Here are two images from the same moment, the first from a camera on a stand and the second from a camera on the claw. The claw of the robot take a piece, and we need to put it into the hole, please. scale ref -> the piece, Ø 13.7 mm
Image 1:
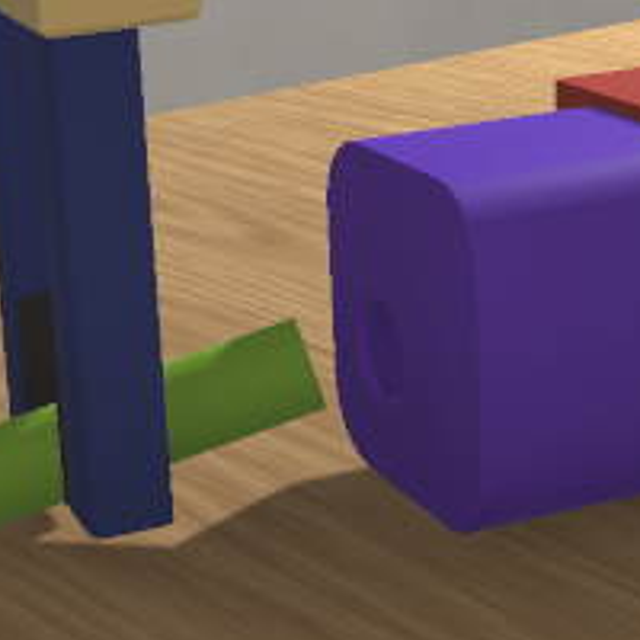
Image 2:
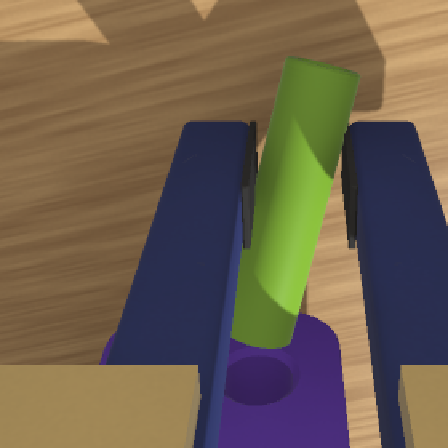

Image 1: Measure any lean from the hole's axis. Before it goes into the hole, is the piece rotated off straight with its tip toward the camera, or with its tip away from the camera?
It's rotated with its tip toward the camera.

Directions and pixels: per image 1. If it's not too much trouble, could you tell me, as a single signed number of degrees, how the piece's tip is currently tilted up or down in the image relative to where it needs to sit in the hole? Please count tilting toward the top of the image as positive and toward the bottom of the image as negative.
+9°

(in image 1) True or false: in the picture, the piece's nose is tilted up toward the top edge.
True
